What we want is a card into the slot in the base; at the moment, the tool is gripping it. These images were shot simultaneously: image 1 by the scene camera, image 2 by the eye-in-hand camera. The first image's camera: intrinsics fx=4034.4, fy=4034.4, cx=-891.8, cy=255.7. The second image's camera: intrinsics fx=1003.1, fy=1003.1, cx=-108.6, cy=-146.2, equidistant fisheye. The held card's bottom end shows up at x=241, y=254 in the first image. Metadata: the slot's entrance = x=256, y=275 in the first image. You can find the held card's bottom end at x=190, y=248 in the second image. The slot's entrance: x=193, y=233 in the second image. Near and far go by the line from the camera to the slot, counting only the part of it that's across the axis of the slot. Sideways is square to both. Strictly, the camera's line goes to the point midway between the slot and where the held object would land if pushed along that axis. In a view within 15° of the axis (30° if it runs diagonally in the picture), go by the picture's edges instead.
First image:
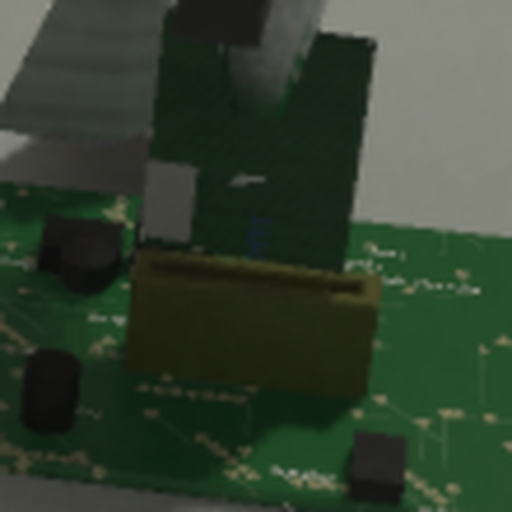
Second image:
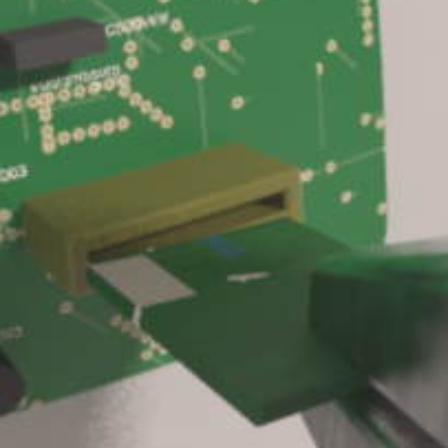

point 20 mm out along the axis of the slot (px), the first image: x=274, y=136
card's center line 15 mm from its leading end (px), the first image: x=254, y=150
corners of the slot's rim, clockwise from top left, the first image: x=154, y=258, x=361, y=281, x=360, y=293, x=152, y=269
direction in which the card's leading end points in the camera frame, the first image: [0.06, 0.82, 0.57]
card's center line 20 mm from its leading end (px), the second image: x=301, y=318
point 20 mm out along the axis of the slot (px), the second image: x=300, y=297
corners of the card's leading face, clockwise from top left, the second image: x=85, y=261, x=285, y=215, x=284, y=233, x=85, y=280
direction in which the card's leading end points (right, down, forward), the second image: [-0.23, 0.02, 0.97]
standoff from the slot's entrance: 3 mm
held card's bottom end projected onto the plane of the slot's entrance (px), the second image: x=177, y=239
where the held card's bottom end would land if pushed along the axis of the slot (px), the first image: x=239, y=274

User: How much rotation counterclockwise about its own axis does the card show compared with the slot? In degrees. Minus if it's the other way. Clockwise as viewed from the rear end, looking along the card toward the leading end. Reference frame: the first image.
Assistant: -5

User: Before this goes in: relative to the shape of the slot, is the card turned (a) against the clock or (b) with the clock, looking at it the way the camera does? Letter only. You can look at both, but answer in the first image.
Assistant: b

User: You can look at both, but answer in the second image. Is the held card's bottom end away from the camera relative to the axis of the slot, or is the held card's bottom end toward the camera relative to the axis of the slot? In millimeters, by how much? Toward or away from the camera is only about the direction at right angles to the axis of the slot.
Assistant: toward, 1 mm

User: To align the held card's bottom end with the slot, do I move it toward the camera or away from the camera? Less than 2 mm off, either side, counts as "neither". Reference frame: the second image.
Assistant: neither
